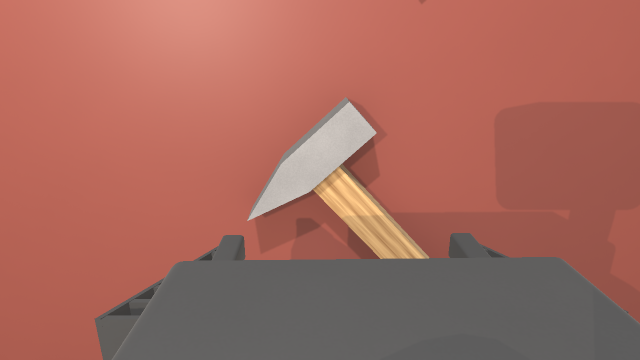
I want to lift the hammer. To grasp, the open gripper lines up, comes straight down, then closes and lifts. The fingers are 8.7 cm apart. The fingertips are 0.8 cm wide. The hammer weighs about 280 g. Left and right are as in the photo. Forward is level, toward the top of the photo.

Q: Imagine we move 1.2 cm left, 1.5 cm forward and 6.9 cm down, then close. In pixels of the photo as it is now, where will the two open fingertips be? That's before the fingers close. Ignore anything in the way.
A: (242, 167) and (393, 166)

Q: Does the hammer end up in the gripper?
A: Yes

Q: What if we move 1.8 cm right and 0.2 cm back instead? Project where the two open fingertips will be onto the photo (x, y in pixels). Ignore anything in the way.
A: (288, 250) and (491, 248)

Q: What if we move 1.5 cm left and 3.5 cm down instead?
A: (225, 215) and (397, 213)

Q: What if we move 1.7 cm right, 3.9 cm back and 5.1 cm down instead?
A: (292, 266) and (442, 264)

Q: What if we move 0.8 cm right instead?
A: (264, 246) and (467, 244)

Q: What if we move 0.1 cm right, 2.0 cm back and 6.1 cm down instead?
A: (265, 229) and (414, 227)

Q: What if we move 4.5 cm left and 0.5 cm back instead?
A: (140, 258) and (344, 256)

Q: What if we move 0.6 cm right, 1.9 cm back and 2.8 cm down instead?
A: (267, 255) and (438, 254)
